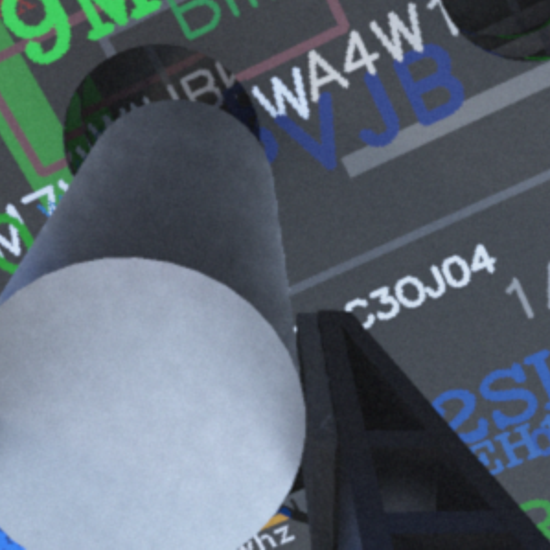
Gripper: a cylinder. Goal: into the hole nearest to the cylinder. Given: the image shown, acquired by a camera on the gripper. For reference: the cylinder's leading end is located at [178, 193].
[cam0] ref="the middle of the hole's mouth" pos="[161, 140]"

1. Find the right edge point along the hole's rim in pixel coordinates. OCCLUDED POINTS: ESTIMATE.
[258, 159]
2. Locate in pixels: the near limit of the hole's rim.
[179, 46]
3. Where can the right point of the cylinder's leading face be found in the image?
[272, 211]
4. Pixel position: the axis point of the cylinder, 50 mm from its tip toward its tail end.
[146, 341]
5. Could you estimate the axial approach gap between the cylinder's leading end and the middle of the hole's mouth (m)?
0.0109 m
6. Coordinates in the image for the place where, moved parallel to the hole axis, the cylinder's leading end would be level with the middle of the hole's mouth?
[182, 169]
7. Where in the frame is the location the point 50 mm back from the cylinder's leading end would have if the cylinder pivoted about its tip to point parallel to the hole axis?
[150, 376]
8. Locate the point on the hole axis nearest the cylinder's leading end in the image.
[156, 163]
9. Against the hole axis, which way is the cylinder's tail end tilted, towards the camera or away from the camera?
towards
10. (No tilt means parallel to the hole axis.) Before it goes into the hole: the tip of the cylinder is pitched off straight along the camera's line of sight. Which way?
Away from the lens
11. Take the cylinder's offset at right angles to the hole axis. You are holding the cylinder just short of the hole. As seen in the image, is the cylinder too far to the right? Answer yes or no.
Yes
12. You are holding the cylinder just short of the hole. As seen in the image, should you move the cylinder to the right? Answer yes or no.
No
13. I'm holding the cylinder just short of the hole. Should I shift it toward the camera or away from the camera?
I should shift it toward the camera.
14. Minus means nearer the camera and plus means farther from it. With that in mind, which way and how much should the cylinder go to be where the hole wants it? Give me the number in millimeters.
-4.2 mm
